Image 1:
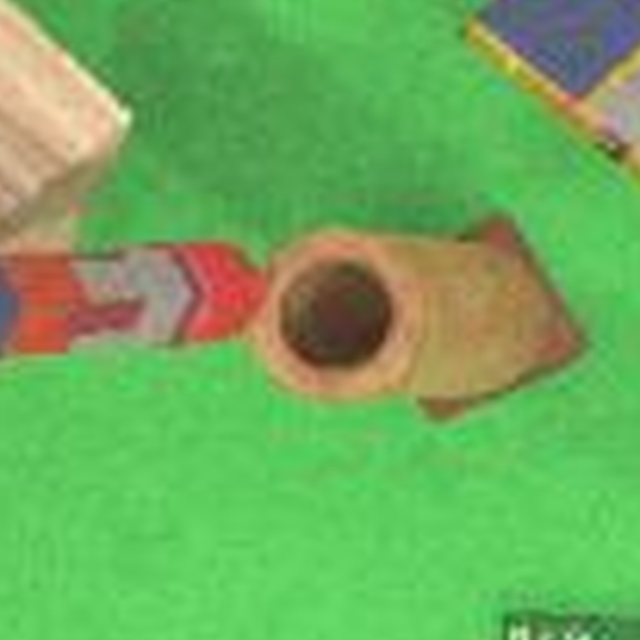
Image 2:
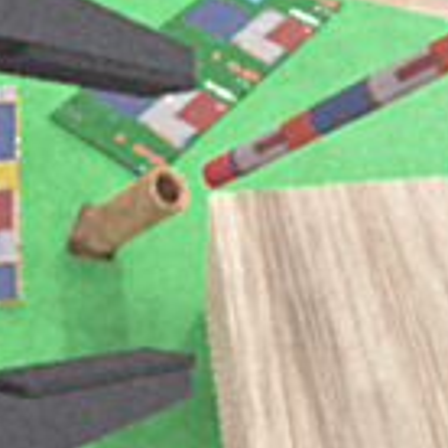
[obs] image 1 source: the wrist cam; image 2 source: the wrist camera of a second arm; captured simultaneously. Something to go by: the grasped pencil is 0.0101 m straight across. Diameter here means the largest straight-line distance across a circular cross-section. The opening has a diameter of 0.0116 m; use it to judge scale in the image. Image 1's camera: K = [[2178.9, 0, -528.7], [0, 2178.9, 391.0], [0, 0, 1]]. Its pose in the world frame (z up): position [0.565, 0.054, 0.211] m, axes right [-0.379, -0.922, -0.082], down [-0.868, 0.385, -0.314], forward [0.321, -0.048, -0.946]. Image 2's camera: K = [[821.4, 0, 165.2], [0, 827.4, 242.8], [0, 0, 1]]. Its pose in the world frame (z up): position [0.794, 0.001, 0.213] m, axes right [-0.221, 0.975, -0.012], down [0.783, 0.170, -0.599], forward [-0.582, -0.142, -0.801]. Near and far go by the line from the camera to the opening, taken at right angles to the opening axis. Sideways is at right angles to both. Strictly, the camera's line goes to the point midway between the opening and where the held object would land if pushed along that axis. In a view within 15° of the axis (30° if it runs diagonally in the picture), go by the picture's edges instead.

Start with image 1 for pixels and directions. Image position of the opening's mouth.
[329, 315]
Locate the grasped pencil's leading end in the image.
[217, 291]
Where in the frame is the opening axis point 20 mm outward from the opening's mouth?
[253, 312]
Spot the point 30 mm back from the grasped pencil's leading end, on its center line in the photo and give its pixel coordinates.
[60, 301]
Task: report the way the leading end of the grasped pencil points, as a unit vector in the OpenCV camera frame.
[0.70, -0.06, 0.71]
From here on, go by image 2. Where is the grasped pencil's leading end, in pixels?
[209, 177]
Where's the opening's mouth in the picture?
[169, 188]
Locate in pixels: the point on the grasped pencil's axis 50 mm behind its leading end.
[332, 113]
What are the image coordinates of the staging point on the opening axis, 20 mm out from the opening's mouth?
[207, 165]
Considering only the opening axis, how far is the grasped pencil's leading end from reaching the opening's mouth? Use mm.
19.7 mm
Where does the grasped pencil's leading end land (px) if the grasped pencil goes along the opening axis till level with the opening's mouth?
[171, 199]
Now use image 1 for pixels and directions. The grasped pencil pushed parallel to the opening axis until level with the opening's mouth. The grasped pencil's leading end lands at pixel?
[295, 295]
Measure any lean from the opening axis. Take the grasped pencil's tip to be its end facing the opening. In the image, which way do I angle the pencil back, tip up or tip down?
Tip down
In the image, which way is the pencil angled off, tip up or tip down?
Tip up
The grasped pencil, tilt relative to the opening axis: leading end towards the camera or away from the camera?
towards
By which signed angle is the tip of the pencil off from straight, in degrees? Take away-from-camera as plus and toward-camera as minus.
-3.0°
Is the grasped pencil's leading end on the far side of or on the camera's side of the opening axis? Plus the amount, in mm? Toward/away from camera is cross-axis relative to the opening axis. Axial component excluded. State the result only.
far side, 3.7 mm
